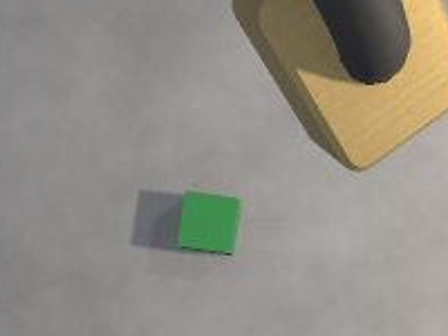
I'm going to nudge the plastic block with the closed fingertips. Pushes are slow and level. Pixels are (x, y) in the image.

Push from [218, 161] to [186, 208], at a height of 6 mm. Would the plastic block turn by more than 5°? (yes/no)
yes

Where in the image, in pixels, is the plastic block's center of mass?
[210, 223]

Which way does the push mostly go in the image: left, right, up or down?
down
